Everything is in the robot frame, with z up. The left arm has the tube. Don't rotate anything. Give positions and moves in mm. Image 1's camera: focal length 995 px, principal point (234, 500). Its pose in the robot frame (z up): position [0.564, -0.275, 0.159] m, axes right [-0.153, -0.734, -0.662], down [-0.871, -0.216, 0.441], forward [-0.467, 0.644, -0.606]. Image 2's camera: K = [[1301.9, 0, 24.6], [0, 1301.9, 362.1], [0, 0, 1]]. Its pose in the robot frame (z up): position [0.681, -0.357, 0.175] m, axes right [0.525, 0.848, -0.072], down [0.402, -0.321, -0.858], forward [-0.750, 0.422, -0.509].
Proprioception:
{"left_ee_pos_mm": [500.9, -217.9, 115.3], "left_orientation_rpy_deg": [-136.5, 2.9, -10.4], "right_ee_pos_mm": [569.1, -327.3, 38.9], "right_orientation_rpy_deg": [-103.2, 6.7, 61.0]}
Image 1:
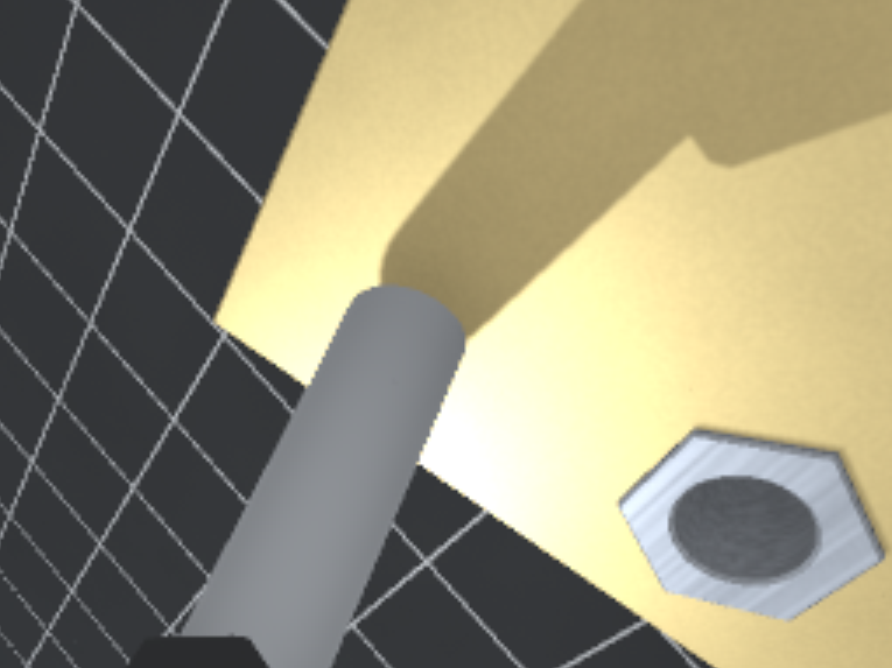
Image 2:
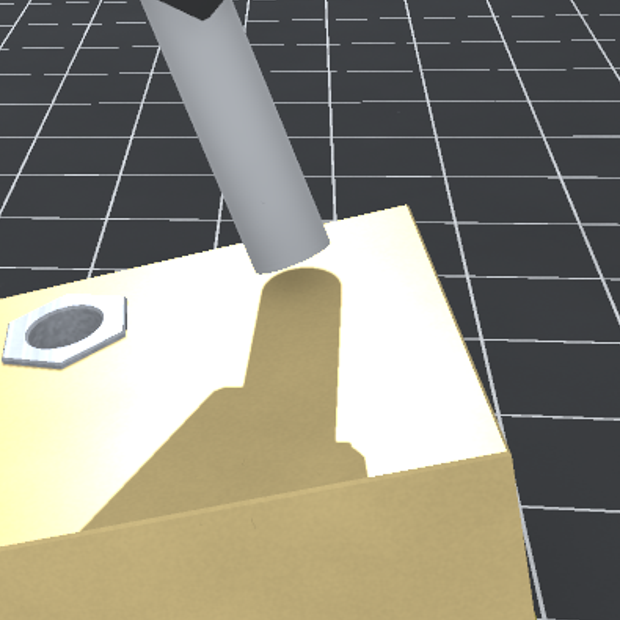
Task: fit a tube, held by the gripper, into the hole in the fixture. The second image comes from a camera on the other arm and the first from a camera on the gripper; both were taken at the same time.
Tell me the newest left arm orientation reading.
[-136.5, 2.9, -10.4]
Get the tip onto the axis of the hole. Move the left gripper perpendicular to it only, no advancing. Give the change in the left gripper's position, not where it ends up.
[-24.5, -34.0, -9.6]
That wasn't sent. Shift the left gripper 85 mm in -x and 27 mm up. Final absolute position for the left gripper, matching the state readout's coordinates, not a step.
[415.9, -217.9, 142.3]
